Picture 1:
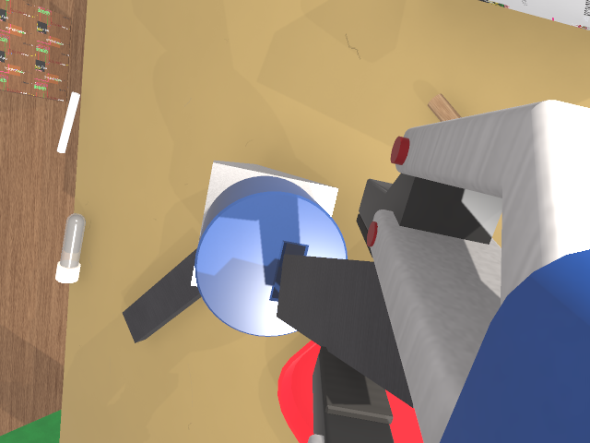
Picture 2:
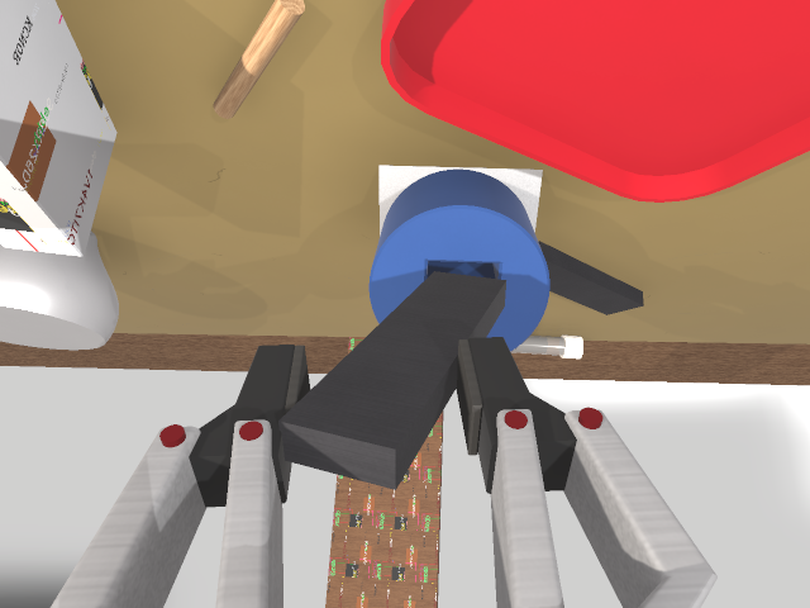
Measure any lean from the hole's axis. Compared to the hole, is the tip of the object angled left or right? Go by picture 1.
Left.

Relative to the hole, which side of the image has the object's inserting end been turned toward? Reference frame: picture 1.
Left

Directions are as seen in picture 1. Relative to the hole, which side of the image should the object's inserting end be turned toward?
Right

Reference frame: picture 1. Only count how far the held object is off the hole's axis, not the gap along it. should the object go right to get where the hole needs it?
yes

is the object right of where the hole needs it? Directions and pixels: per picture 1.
no

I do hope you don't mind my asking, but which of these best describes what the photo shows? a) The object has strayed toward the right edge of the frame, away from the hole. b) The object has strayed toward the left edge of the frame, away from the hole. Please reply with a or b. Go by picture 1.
b

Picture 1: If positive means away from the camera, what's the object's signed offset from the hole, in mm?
+1.6 mm

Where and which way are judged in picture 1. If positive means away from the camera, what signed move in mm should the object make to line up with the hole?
-1.6 mm

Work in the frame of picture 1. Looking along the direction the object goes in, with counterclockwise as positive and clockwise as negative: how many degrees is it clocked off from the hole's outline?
2°

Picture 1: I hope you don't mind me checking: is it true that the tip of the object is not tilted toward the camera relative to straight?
Yes
